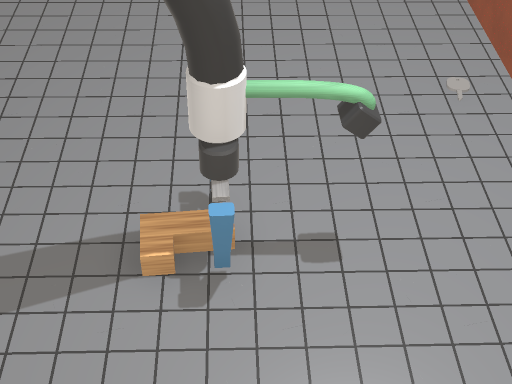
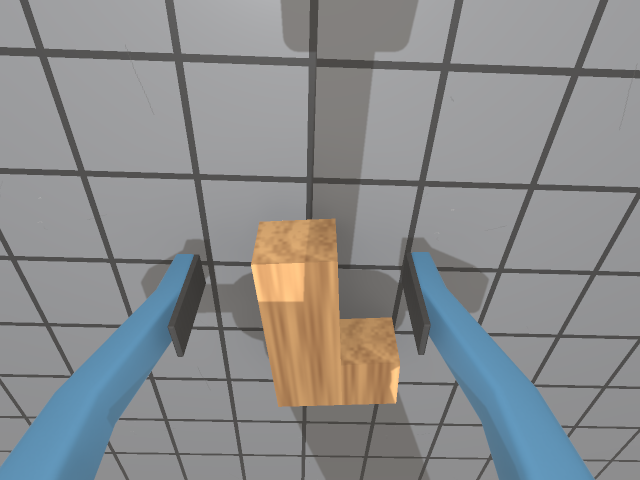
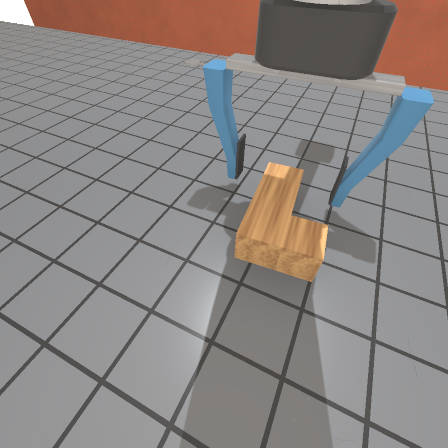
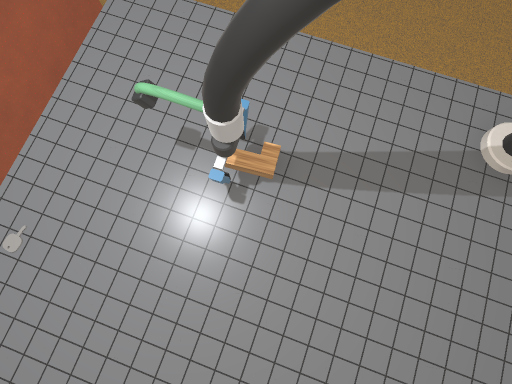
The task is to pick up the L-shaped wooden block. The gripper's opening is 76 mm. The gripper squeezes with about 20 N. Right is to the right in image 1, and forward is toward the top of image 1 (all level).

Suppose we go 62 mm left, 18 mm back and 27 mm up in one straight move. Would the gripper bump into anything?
No
